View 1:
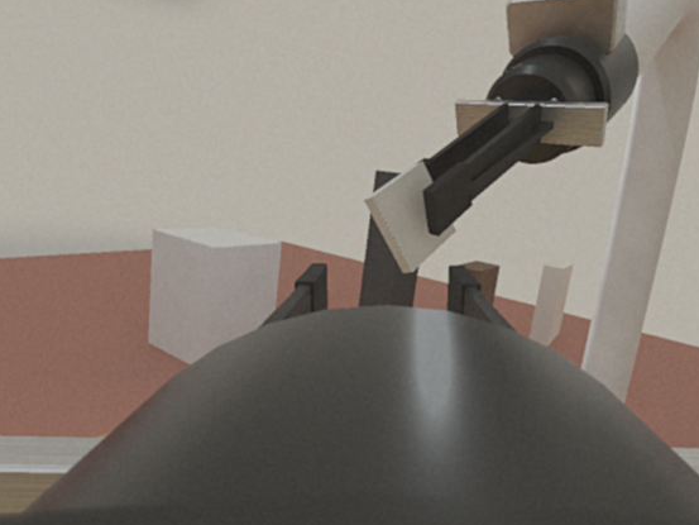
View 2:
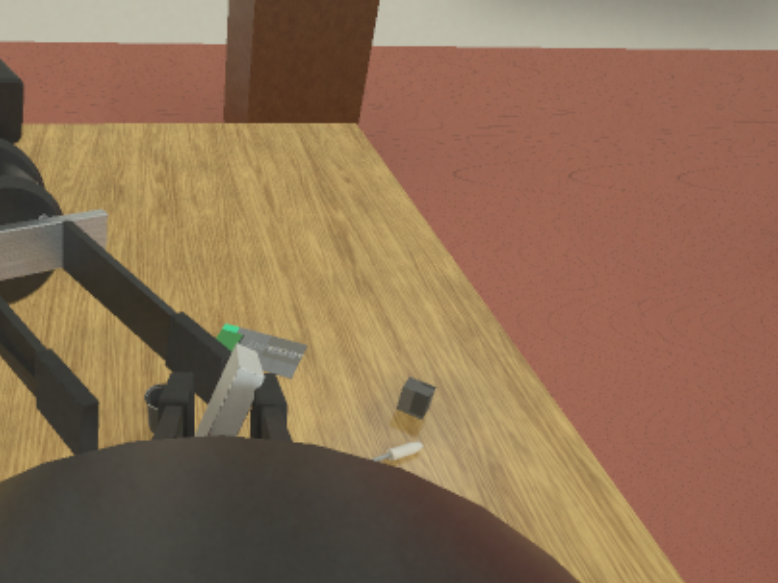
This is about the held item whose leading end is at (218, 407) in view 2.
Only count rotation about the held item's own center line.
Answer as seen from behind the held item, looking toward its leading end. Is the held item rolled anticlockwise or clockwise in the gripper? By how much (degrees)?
clockwise, 23°
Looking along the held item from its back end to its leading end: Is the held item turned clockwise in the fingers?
yes
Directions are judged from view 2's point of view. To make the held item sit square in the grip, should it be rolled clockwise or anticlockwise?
anticlockwise
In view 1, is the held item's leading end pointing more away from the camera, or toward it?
toward
